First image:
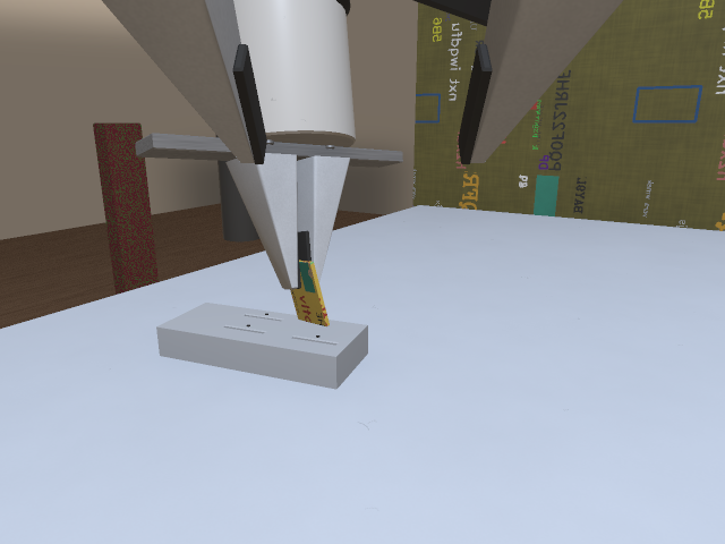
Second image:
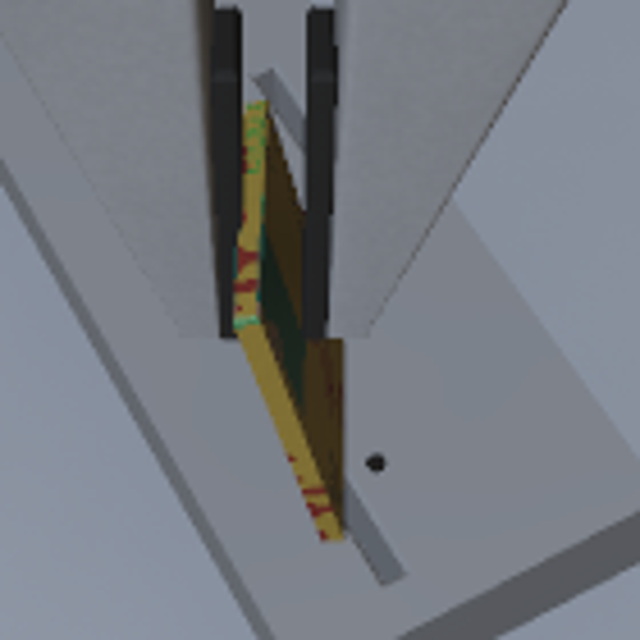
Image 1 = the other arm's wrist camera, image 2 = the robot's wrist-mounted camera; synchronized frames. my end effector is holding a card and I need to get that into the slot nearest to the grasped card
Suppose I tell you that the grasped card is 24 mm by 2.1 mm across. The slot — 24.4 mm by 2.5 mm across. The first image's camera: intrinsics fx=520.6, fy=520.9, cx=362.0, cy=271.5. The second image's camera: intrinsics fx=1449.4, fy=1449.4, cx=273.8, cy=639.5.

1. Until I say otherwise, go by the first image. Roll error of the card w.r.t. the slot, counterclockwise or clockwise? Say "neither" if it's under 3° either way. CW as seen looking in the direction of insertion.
Clockwise
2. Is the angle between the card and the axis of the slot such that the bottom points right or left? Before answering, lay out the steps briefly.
Bottom at [313, 322]
20 mm back along its center line: [303, 284]
If it were straight, that would be at [312, 283]
The difference has a component of 9.1 px left
At about 2.1 px/mm, that's 9.1 / 2.1 = 4.3 mm
Its tail end leans asin(4.3 / 20) = 12° that way, so its bottom points right
So: Right
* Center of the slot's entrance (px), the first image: [313, 340]
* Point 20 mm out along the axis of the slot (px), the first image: [312, 301]
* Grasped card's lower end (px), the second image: [334, 440]
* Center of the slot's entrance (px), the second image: [337, 483]
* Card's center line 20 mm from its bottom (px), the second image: [286, 304]
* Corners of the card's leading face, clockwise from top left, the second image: [325, 347], [345, 344], [344, 541], [322, 544]
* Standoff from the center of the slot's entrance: 9.4 mm
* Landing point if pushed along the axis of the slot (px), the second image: [338, 484]
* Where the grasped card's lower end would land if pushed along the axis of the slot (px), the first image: [314, 340]
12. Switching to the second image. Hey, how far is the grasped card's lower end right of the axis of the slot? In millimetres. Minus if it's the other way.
0.0
